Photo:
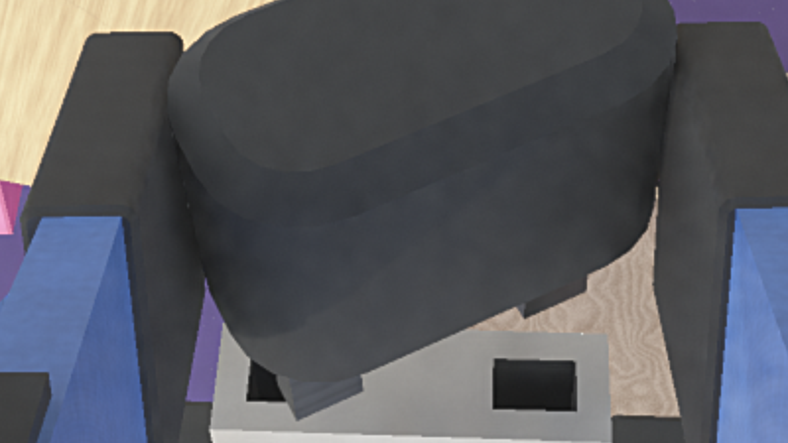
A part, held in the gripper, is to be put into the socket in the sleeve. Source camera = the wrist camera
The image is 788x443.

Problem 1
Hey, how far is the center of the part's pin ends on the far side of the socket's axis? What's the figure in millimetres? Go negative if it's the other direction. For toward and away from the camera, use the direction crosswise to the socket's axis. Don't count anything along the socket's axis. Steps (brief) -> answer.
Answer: Leading end at [434, 340], socket at [411, 381]
Gap along the axis ≈ 5.0 mm
Pushed straight in, it lands at [434, 369]
Its miss has a component of 11.4 px away from the camera
Scale that way ≈ 9.73 px/mm
Offset = 11.4 / 9.73 = 1.2 mm
=> 1.2
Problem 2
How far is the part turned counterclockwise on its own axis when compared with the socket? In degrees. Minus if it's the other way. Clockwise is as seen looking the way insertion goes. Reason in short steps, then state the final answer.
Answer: Across its leading end, its midline runs from [287, 405] to [575, 277]
Matched to the socket, that would run from [274, 336] to [596, 343]
So it's rolled about 29° counterclockwise
=> 29
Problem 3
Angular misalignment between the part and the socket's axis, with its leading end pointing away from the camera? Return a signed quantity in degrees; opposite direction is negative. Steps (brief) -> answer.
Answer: If it were straight, the part would be seen about 31° from end-on
It's seen about 31° from end-on
Its tail end leans 31 - 31 = 0°
=> 0
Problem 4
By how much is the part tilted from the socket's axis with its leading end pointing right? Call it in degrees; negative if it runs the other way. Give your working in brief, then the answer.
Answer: Leading end at [434, 340]
30 mm back along its center line: [426, 132]
If it were straight, that would be at [432, 129]
The difference has a component of 6.1 px left
At about 13.41 px/mm, that's 6.1 / 13.41 = 0.5 mm
Its tail end leans asin(0.5 / 30) = 1° that way, so its leading end points right
=> 1
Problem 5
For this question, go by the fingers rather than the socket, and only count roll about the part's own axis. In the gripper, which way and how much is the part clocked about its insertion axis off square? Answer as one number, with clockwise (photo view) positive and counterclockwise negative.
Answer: -26°
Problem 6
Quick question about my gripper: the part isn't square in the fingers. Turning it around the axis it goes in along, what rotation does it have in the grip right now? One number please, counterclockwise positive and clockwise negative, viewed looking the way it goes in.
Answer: 26°
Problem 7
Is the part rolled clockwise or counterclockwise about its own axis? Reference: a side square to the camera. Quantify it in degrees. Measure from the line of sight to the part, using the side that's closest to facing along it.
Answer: Counterclockwise, 25 degrees
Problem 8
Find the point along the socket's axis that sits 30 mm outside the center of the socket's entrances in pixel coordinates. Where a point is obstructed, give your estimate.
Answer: [405, 182]
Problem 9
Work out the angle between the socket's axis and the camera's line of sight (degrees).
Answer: 30 degrees
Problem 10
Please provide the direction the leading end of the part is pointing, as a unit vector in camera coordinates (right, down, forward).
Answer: [0.05, 0.63, 0.78]
